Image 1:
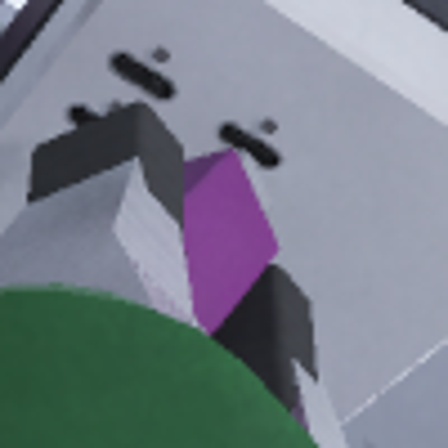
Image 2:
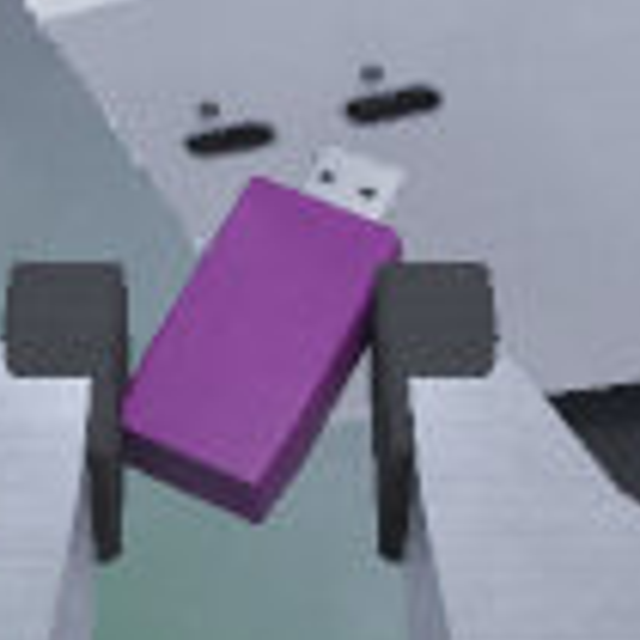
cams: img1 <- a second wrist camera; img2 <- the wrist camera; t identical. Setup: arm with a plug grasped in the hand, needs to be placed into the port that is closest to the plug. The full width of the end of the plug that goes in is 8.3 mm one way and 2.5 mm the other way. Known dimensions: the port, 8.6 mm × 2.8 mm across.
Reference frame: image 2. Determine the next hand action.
Swing the plug's tail end 16.2° right and 10.2° towards the camera, pivoting on its leading end. Turn it 25.8° counterclockwise, as seen from its tail end. Move the plug 1.4 mm right and 2.5 mm away from the camera. Then slide it straight in.
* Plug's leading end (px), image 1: [253, 180]
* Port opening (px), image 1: [249, 146]
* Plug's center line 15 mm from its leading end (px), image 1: [200, 237]
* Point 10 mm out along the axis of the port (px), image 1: [238, 196]
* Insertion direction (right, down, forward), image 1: [0.17, -0.59, 0.79]
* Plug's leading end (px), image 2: [364, 163]
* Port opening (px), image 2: [391, 105]
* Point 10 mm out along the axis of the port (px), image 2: [376, 190]
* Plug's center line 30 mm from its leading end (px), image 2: [195, 459]
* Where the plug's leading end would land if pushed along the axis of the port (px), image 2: [379, 83]
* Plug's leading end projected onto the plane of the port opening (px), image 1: [263, 132]
